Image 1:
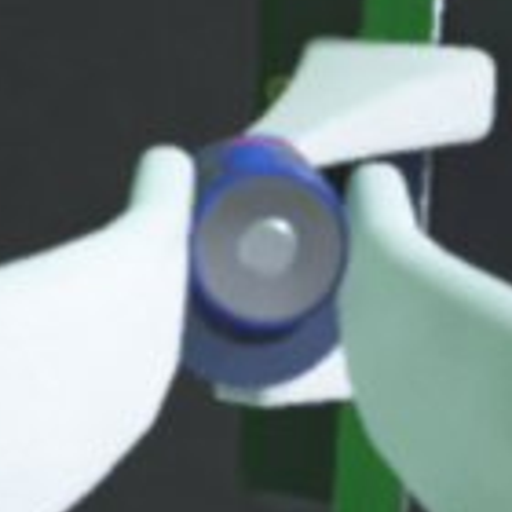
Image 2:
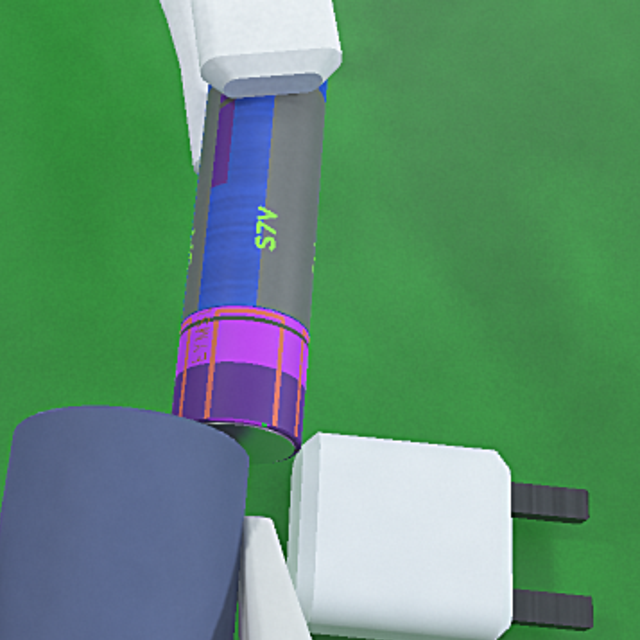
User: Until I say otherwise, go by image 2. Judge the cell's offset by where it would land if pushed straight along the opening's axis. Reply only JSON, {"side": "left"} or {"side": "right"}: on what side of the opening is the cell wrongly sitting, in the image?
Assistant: {"side": "right"}
